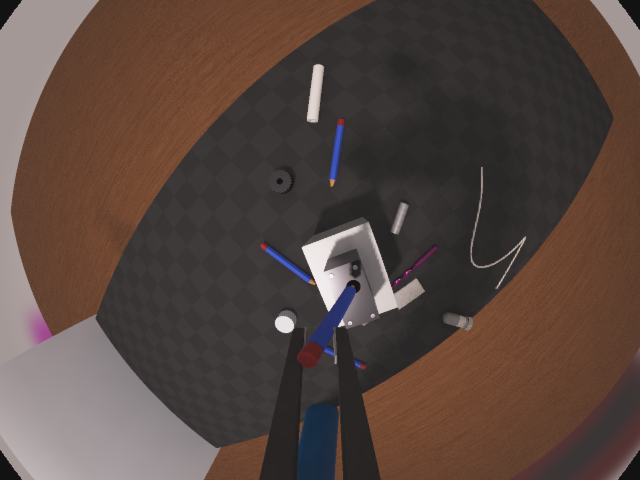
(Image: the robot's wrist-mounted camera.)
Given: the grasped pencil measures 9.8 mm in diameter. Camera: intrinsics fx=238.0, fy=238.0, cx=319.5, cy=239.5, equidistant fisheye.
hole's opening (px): (353, 286)
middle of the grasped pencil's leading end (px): (353, 285)
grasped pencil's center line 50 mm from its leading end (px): (337, 312)
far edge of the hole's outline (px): (353, 293)
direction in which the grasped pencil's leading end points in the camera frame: [0.33, -0.16, 0.93]
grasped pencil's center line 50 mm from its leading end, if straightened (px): (355, 312)
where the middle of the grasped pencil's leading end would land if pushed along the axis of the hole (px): (353, 282)
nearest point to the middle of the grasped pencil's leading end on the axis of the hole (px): (353, 290)

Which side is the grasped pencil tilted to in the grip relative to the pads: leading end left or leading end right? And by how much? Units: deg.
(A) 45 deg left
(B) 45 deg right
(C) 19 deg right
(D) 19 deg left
C

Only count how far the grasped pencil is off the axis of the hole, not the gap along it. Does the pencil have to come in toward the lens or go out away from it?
out

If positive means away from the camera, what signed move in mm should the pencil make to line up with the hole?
+4.2 mm
